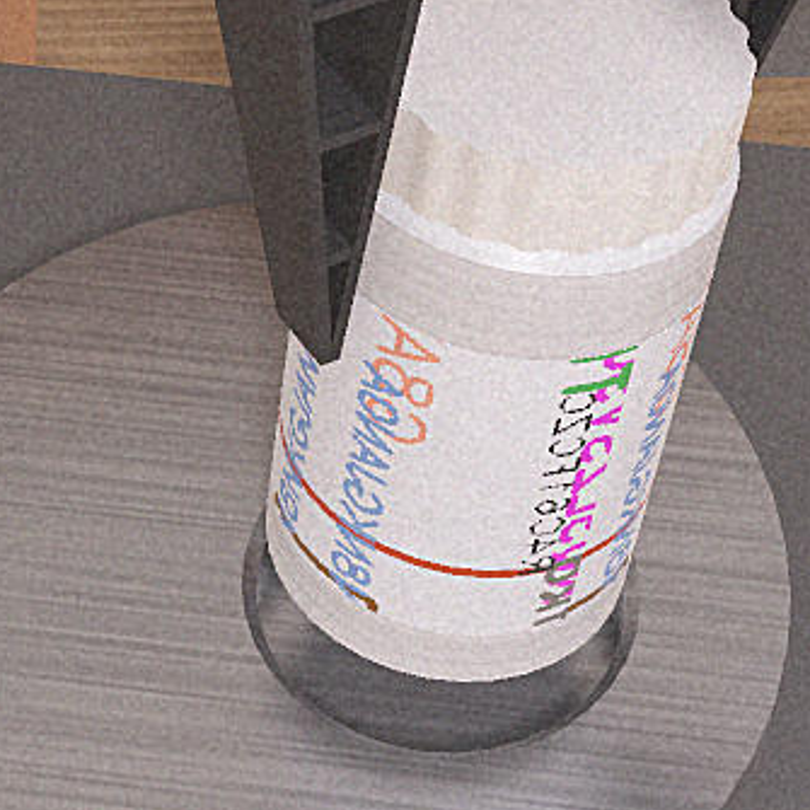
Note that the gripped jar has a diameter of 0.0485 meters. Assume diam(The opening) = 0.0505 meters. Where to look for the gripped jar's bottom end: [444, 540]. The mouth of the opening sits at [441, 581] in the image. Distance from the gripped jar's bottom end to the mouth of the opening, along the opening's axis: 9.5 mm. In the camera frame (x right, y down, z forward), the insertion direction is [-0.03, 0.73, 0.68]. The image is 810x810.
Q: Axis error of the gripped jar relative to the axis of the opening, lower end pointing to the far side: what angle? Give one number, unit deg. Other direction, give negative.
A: -4

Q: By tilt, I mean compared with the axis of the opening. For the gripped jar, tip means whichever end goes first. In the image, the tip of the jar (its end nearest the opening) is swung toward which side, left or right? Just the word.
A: left

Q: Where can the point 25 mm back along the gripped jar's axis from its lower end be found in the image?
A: [471, 413]

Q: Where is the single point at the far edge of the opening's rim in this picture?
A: [455, 437]

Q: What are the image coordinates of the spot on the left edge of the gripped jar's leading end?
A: [280, 514]

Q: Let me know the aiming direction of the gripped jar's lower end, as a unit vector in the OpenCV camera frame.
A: [-0.11, 0.77, 0.63]

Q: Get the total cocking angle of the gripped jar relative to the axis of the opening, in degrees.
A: 6
